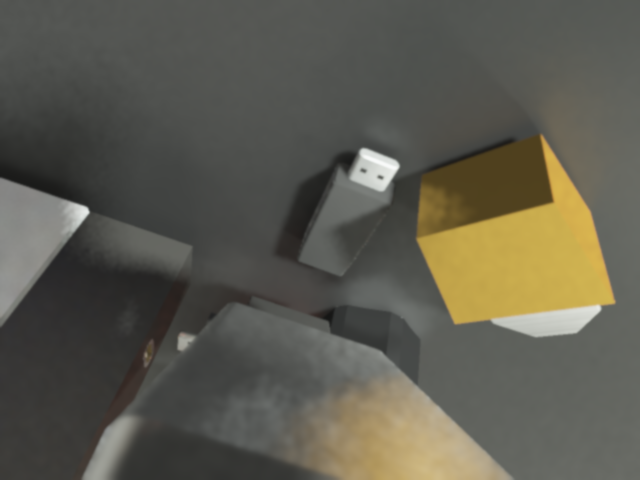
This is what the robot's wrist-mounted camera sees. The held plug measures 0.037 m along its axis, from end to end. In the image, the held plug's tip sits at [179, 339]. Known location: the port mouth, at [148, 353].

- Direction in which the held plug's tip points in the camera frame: [-0.95, -0.30, -0.07]
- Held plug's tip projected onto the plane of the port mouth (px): [161, 333]
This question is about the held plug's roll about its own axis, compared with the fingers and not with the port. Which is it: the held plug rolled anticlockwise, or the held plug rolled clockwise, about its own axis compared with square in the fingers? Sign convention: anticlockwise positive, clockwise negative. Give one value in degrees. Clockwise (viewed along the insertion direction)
31.3
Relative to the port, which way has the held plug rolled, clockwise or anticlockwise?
Clockwise
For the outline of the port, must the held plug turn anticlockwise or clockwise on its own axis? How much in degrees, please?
Anticlockwise, 9.3 degrees
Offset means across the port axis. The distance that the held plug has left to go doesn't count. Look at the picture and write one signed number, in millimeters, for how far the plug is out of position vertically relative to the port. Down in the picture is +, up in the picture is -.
-6 mm
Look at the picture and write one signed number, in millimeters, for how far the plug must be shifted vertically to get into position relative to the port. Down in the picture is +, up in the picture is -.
+6 mm
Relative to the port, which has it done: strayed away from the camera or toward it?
away
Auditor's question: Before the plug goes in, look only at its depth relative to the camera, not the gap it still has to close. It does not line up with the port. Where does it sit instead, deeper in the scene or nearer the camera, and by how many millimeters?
Deeper in the scene, 5 mm
